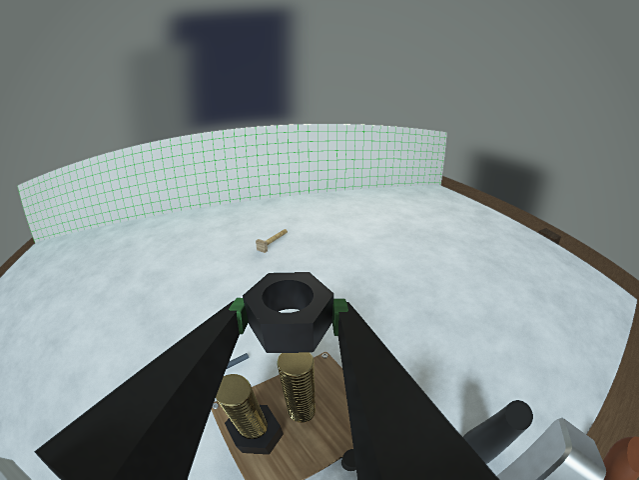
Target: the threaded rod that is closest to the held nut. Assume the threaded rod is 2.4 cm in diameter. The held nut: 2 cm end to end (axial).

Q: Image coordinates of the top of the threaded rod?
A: (295, 360)

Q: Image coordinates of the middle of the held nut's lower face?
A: (290, 324)

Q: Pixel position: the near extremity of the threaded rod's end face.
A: (297, 374)

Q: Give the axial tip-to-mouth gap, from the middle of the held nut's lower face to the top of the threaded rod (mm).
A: 37 mm

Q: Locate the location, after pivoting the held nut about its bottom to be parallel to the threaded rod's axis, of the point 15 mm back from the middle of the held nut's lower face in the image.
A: (288, 303)

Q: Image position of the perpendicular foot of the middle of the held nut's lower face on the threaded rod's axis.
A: (290, 320)

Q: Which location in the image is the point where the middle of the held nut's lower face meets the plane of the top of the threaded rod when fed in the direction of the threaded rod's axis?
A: (294, 364)

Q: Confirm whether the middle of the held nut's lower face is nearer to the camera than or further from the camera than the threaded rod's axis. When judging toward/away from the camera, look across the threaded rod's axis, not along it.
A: nearer

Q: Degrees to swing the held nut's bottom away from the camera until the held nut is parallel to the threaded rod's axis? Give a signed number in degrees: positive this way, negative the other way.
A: 0
